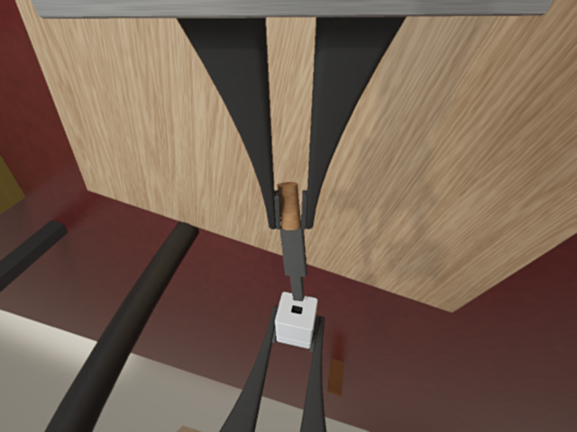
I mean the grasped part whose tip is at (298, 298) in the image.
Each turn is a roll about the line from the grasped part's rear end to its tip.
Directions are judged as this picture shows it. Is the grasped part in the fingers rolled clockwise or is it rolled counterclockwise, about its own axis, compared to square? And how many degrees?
14° clockwise
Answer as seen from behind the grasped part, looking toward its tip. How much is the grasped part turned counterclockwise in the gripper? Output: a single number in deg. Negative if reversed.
-14
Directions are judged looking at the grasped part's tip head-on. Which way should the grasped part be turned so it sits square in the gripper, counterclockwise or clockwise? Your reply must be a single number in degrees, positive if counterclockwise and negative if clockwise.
-14
